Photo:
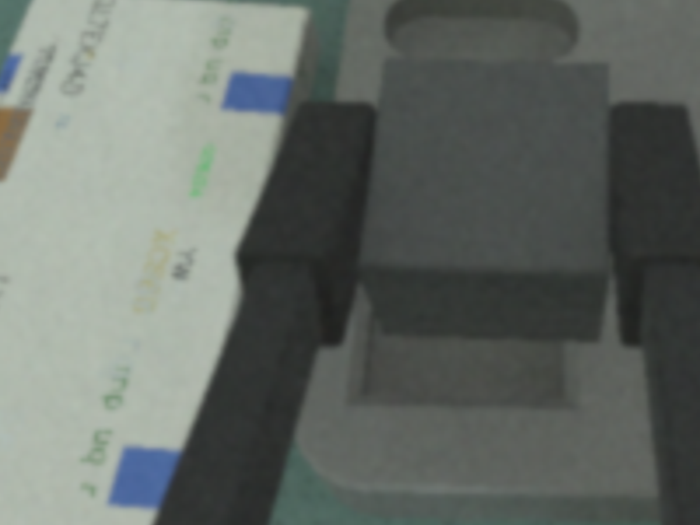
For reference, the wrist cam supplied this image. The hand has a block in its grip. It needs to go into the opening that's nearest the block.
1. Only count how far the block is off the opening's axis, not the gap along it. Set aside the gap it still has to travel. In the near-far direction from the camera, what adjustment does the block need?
Move it nearer the camera.
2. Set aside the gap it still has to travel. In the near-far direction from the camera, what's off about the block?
It's too far from the camera.
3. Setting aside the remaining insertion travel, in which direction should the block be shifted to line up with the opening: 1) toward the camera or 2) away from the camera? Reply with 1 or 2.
1
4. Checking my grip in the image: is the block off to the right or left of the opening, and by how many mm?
Right, 4.0 mm
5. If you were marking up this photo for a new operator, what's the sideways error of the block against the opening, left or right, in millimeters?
Right, 4.0 mm
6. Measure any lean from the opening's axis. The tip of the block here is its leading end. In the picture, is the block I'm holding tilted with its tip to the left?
No
